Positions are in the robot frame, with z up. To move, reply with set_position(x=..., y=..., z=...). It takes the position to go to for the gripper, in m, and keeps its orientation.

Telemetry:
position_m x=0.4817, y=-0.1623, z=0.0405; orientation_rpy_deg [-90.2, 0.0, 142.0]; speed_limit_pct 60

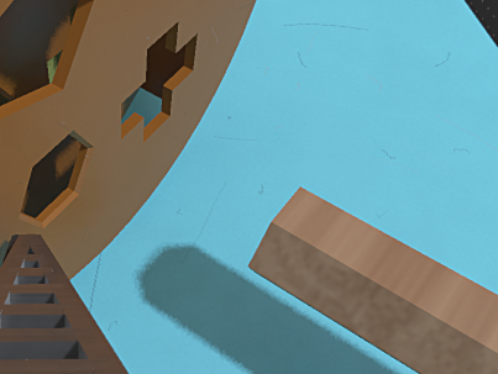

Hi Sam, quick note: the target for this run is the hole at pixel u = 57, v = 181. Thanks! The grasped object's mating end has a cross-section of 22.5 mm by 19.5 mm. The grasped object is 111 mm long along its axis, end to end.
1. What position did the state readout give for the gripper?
x=0.4817, y=-0.1623, z=0.0405
